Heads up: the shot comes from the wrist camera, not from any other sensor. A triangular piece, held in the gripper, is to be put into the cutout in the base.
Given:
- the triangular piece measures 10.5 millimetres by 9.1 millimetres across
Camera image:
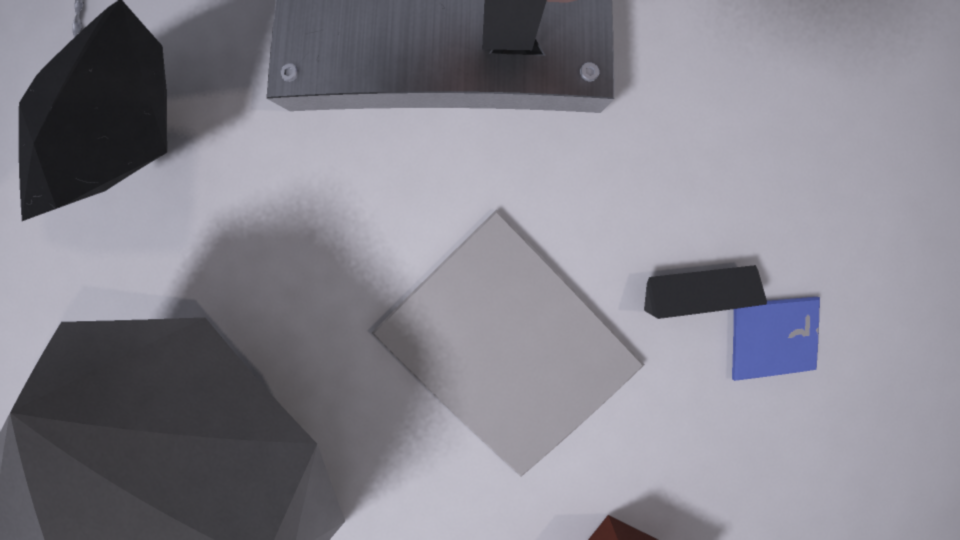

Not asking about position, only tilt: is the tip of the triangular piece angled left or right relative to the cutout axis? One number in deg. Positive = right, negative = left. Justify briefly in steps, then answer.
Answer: Tip at [506, 37]
10 mm back along its center line: [509, 19]
If it were straight, that would be at [508, 21]
The difference has a component of 1.4 px right
At about 5.16 px/mm, that's 1.4 / 5.16 = 0.3 mm
Its top leans asin(0.3 / 10) = 2° that way, so its tip points left
=> -2
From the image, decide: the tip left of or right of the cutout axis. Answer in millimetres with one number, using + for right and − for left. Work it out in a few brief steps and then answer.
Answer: Tip at [506, 37], cutout at [517, 39]
Gap along the axis ≈ 0.4 mm
Pushed straight in, it lands at [506, 38]
Its miss has a component of 10.9 px left
Scale that way ≈ 4.72 px/mm
Offset = 10.9 / 4.72 = 2.3 mm
=> -2.3
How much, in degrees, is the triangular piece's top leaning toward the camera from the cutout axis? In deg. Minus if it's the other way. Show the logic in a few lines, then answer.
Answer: Tip at [506, 37]
10 mm back along its center line: [509, 19]
If it were straight, that would be at [508, 21]
The difference has a component of 2.5 px away from the camera
At about 4.64 px/mm, that's 2.5 / 4.64 = 0.5 mm
Its top leans asin(0.5 / 10) = 3° that way, so its tip points toward the camera
=> -3
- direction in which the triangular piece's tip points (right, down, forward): [-0.01, -0.03, 1.00]
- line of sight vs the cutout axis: 20°
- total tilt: 3°
